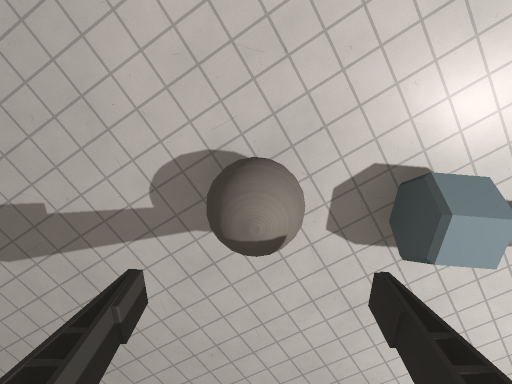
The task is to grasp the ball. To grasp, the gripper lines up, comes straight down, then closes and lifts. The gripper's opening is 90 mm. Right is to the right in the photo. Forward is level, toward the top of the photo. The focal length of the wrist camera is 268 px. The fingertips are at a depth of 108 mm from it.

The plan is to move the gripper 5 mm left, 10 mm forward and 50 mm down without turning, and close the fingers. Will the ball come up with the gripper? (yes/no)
yes

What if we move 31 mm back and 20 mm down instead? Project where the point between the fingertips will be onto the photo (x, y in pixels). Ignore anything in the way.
[257, 310]

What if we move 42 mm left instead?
[153, 286]
